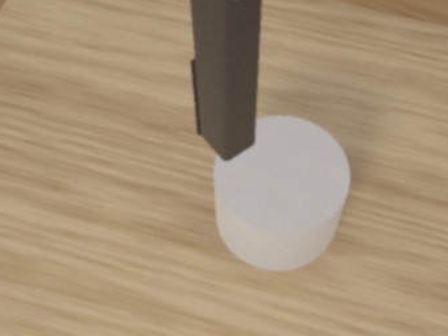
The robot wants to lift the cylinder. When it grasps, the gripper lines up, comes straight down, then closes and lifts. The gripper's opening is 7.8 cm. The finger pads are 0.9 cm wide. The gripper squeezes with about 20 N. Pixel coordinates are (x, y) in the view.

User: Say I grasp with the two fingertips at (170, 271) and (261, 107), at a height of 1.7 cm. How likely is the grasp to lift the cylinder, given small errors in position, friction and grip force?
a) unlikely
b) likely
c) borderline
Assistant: a
